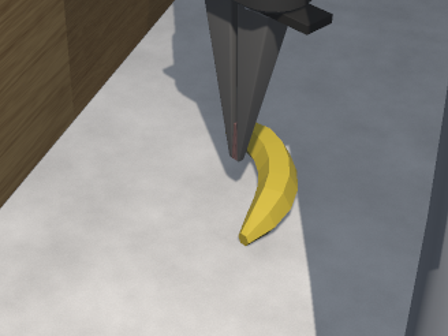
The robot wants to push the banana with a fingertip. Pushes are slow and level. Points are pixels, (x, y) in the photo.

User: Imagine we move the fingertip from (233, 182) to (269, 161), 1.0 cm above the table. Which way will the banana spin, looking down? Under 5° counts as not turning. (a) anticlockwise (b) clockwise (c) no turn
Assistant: b
